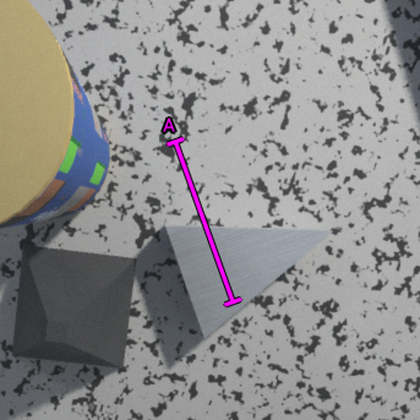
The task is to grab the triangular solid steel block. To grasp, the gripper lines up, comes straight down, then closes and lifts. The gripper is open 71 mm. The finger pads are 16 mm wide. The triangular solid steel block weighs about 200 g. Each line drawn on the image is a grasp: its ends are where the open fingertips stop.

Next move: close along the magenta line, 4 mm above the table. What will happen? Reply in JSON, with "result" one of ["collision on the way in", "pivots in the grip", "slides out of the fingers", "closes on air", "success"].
{"result": "collision on the way in"}
